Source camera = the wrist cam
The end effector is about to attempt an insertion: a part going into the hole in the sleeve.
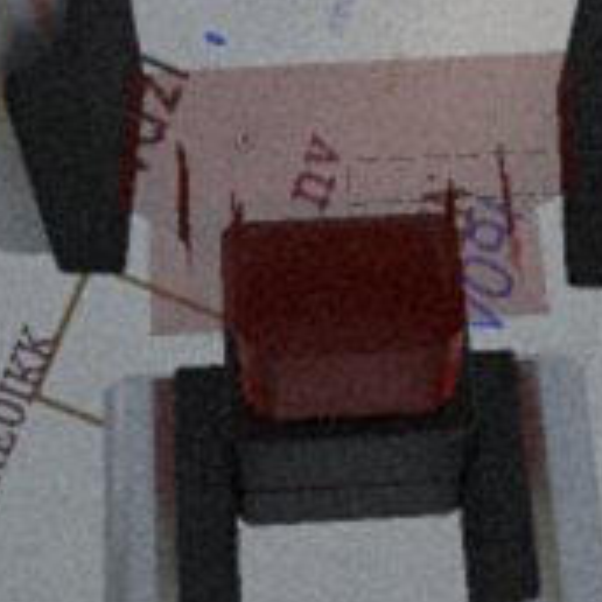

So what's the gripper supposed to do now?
Move the part 3 mm further from the camera. Then slide it straight in.
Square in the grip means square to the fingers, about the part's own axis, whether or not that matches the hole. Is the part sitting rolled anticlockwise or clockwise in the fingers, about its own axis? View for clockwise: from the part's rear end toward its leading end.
Anticlockwise
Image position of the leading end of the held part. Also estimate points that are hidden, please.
(346, 321)
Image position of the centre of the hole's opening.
(345, 322)
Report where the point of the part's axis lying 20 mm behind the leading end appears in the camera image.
(346, 236)
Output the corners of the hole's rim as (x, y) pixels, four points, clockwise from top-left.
(239, 237), (439, 227), (458, 413), (246, 425)
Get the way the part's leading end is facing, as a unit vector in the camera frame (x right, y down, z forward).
[0.00, 0.48, 0.87]
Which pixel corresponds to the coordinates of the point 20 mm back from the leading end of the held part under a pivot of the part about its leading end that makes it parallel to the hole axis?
(348, 235)
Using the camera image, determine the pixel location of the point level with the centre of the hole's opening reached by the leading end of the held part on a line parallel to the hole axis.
(345, 344)
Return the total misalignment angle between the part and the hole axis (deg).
0.4
